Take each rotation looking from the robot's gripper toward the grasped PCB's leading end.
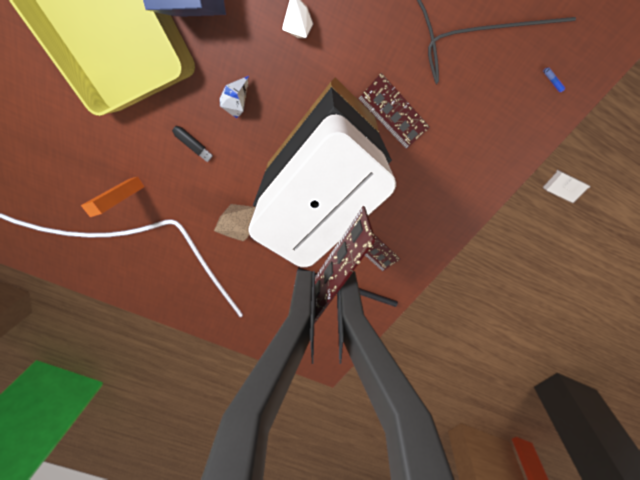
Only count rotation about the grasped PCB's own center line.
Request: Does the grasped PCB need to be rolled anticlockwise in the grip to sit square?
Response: yes
